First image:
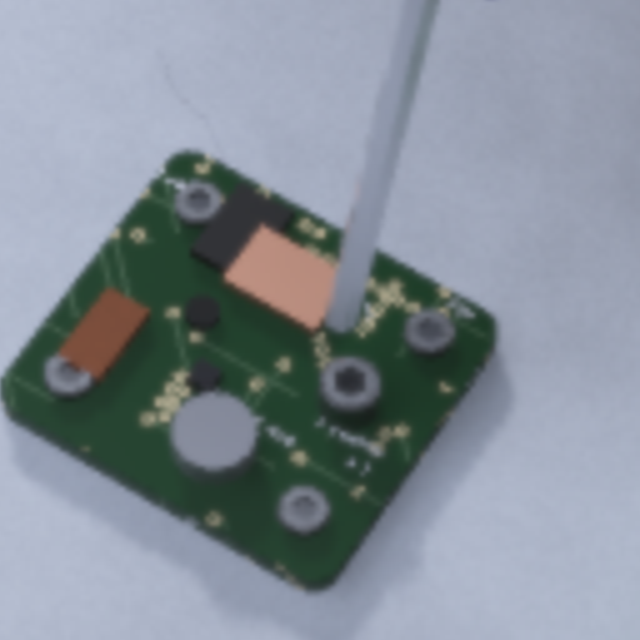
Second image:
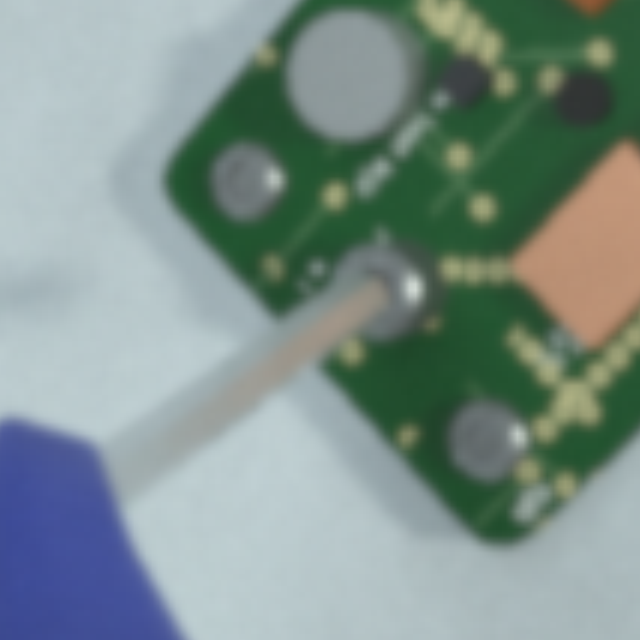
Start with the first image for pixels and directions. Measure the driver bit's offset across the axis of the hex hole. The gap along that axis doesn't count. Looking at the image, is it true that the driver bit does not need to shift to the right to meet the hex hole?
No

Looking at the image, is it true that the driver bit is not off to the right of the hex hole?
Yes

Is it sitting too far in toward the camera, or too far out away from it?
Too far out away from it

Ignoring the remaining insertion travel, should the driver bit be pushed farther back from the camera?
No.

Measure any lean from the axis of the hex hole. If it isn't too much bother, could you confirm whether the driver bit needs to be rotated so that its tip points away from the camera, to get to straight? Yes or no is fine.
Yes

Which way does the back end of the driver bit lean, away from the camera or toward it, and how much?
Away from the camera, 8 degrees.

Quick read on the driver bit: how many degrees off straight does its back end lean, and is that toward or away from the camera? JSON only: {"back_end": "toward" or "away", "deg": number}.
{"back_end": "away", "deg": 8}

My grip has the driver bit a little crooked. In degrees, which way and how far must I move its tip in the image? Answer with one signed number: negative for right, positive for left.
-5°
